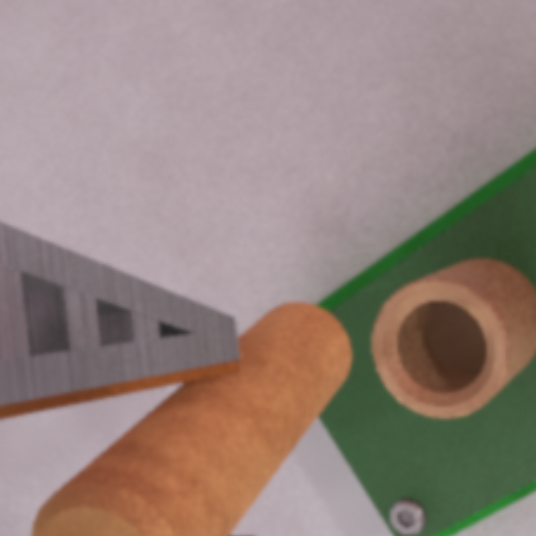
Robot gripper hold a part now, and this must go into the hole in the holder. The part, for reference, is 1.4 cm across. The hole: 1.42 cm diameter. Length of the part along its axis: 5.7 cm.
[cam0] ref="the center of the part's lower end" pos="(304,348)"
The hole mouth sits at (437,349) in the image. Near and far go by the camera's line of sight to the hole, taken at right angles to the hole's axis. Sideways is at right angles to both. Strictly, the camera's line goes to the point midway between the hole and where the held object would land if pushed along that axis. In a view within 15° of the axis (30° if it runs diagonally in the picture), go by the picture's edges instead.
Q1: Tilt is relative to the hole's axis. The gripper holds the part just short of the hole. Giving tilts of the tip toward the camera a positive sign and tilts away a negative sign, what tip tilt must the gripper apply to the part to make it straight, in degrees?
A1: +4°

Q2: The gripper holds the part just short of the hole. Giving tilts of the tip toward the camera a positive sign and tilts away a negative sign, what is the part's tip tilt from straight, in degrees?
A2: -4°

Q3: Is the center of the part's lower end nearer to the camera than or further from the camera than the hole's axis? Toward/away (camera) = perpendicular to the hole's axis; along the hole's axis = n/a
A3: further

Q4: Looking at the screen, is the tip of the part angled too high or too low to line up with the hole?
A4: Too high

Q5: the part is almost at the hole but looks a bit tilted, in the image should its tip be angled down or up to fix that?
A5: its tip should be angled down.

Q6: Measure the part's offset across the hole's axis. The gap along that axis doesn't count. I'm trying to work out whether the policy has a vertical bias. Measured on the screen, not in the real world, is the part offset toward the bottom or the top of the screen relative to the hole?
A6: Top

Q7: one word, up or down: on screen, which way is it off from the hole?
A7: up

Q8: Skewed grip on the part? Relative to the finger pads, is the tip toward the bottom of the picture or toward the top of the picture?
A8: up
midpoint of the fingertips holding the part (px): (223,453)
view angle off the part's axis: 26°
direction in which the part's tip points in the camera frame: [0.23, -0.29, 0.93]
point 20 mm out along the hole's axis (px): (389,380)
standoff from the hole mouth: 18 mm
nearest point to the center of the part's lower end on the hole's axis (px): (396,376)
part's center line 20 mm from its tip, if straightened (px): (229,382)
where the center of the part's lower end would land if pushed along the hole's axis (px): (354,325)
